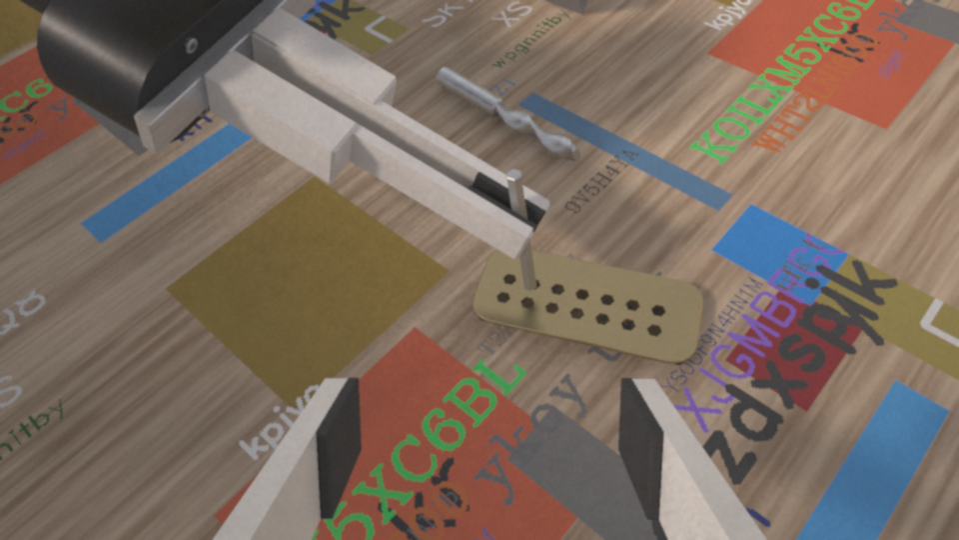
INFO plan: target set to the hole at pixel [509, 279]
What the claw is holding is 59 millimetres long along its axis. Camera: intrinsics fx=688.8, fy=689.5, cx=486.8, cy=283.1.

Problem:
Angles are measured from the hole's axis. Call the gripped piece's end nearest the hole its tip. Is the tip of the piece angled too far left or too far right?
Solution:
Too far right
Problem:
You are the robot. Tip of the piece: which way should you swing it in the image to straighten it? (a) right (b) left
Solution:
b
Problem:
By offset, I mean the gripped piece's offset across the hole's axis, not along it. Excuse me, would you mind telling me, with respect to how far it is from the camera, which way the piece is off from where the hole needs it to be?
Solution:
Too near the camera
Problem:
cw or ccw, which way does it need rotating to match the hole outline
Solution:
ccw
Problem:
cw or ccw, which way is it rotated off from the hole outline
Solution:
cw
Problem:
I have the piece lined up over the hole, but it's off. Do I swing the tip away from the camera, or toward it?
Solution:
Away from the camera.
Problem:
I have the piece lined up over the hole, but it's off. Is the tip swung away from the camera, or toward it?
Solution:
Toward the camera.
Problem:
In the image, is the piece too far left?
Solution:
No
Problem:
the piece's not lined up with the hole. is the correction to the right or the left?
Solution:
to the left
